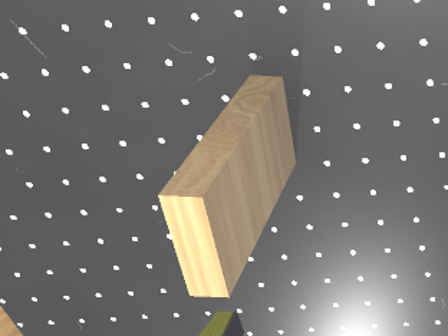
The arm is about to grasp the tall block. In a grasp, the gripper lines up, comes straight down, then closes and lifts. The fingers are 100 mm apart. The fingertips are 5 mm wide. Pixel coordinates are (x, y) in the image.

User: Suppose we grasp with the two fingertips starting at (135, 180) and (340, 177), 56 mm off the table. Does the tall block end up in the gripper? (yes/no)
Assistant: yes
